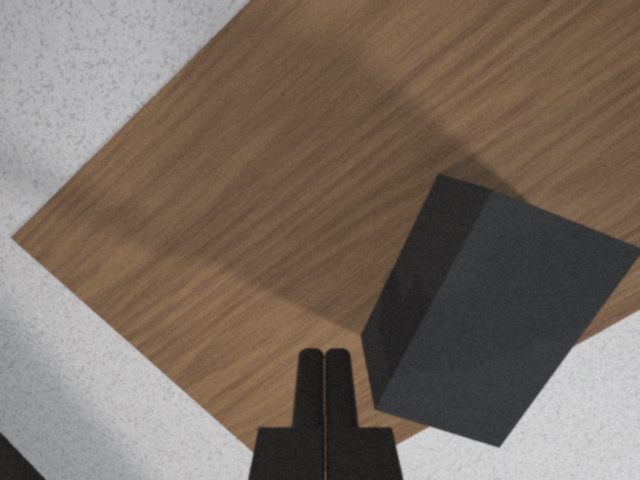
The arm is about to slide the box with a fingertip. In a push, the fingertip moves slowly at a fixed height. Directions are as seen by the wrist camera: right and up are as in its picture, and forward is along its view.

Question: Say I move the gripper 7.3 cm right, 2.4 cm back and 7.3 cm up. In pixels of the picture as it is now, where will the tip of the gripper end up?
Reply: (495, 205)

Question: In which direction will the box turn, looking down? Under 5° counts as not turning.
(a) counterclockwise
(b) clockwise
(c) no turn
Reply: b

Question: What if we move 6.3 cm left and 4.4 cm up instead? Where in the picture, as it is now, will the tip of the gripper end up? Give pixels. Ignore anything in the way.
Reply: (200, 267)
